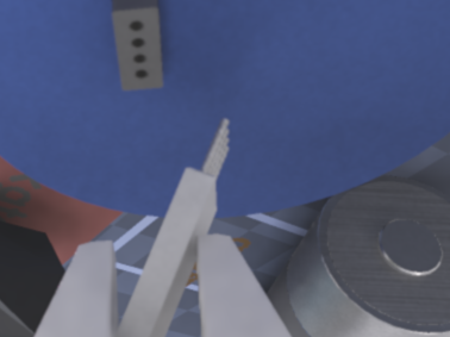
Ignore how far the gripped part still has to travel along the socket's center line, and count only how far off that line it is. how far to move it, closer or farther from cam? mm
closer, 12 mm
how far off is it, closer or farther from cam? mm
farther, 12 mm
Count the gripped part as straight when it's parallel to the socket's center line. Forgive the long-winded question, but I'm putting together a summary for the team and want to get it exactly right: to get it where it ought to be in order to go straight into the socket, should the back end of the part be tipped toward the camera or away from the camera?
Toward
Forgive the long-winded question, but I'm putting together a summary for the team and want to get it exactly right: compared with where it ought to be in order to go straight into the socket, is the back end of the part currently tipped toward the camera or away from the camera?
Away
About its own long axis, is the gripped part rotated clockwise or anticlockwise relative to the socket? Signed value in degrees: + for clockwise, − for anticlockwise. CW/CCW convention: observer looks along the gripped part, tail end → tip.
0
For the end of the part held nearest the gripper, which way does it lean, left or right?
left
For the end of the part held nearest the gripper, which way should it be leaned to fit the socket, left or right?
right
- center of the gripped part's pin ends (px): [225, 134]
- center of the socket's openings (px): [138, 51]
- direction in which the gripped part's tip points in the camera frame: [0.40, -0.89, 0.21]
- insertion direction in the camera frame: [0.00, -0.86, 0.50]
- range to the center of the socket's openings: 8.7 cm
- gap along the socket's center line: 4 mm
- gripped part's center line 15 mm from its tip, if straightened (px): [236, 238]
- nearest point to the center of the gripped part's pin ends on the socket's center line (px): [139, 76]
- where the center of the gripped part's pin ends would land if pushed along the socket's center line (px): [222, 111]
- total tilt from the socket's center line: 28 deg
